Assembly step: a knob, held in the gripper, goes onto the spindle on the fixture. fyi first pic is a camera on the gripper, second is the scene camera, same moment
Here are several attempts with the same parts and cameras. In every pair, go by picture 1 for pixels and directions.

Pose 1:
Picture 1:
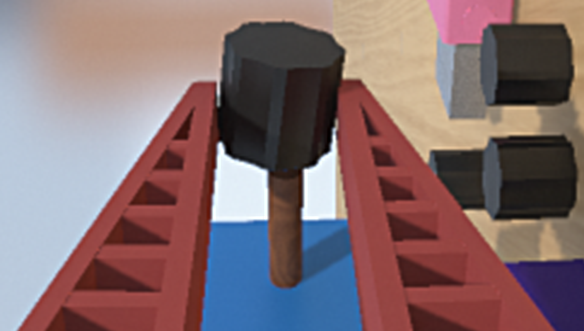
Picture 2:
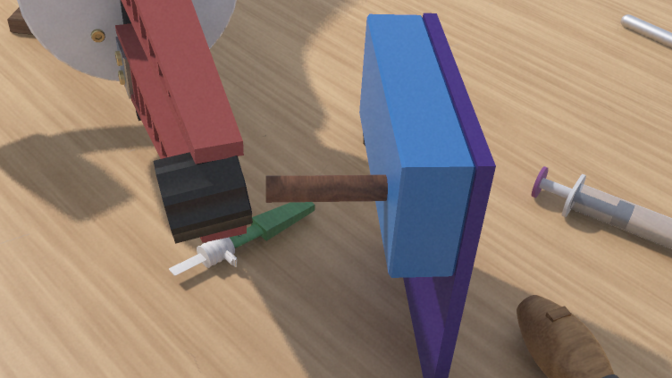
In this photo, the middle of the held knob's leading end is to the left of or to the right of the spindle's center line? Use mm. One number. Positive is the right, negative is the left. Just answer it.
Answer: -2.2

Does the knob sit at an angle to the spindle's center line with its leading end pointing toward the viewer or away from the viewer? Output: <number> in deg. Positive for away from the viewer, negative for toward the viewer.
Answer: -13.1

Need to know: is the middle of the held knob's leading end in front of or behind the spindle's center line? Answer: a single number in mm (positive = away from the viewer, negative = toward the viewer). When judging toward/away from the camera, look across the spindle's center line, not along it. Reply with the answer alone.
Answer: 0.0
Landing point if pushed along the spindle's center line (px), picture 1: [273, 166]

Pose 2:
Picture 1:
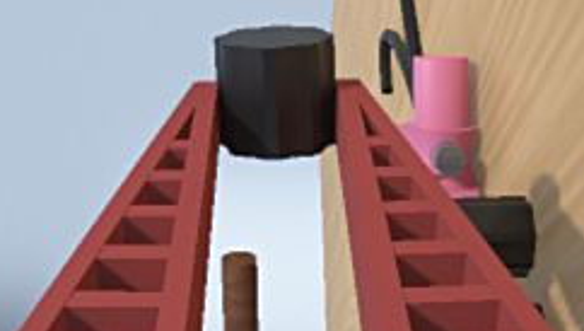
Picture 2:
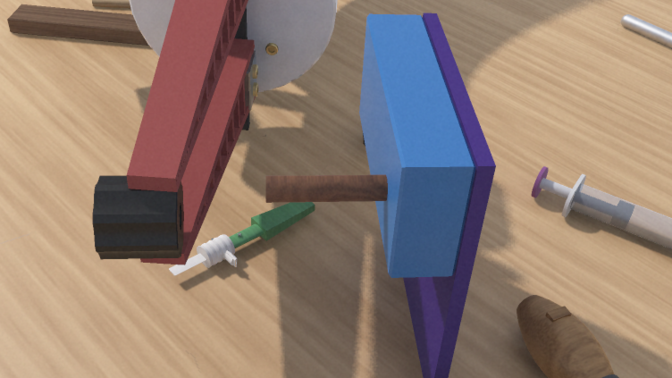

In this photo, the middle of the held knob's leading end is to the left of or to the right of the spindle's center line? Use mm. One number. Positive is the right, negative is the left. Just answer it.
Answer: 7.8

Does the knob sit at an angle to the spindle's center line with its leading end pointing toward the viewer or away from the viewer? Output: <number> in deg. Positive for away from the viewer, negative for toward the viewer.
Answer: -0.9

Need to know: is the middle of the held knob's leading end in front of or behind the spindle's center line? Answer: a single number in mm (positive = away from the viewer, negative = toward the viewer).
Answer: 1.3
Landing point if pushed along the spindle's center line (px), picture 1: [280, 254]
